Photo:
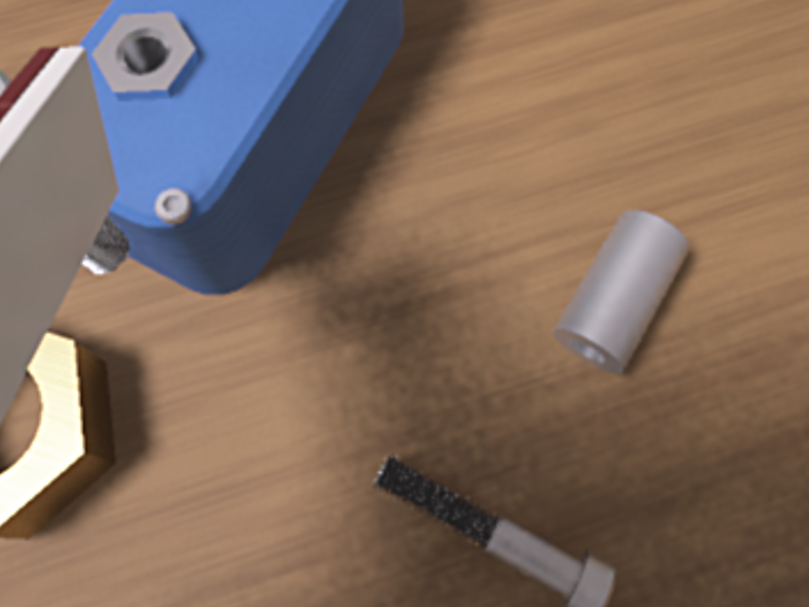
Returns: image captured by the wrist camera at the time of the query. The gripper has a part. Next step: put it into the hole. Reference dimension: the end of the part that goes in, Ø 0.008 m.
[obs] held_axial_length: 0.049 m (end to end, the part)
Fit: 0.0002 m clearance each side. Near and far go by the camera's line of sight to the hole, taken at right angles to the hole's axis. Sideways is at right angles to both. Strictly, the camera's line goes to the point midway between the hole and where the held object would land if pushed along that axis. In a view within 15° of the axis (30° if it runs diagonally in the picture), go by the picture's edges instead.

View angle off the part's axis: 27.4°
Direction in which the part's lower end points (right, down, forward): [0.03, 0.40, 0.92]
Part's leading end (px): (106, 251)
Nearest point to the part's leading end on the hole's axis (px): (128, 23)
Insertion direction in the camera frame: [0.03, 0.40, 0.92]
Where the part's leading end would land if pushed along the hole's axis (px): (124, 269)
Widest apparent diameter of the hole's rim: 44 px
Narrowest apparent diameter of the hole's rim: 36 px
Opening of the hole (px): (143, 51)
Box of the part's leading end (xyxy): [82, 229, 129, 273]

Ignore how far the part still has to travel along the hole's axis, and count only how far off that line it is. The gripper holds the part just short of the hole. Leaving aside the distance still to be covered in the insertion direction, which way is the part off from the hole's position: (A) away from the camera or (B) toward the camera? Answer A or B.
B

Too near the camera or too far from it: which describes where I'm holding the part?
Too near the camera.

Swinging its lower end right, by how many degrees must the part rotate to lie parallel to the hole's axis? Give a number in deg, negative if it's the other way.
0.0
